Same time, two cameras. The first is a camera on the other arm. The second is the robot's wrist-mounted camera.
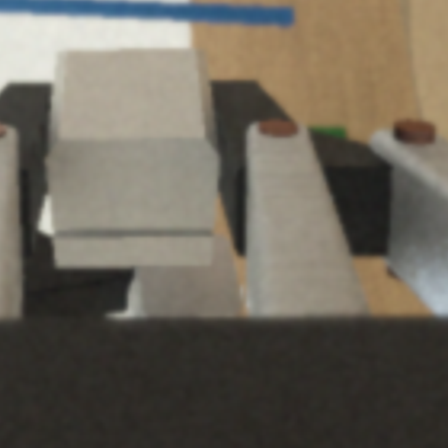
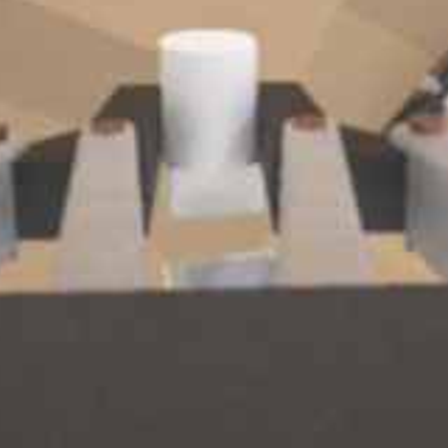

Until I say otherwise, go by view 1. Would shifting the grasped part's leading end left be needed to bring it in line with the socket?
yes

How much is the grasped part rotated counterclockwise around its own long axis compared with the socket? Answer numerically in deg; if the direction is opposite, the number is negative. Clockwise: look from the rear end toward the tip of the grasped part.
-3

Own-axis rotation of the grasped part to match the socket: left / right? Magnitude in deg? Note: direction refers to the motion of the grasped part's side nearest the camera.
left, 3°

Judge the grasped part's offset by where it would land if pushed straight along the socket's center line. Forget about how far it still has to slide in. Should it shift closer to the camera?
No

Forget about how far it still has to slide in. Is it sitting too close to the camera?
Yes

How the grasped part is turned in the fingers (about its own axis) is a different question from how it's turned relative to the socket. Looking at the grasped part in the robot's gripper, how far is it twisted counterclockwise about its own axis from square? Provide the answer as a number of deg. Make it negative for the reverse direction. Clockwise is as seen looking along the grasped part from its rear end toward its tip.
8
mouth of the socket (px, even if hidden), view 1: (132, 208)
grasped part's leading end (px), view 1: (187, 274)
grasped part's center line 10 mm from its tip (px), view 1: (185, 311)
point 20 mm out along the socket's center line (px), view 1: (133, 287)
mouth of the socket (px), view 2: (240, 285)
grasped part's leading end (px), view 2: (210, 197)
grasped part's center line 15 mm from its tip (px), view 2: (209, 114)
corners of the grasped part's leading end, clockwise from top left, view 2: (162, 183), (245, 177), (263, 212), (170, 220)
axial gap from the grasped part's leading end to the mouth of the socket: 12.4 mm
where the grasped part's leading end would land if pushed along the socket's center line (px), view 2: (211, 262)
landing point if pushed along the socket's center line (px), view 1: (189, 223)
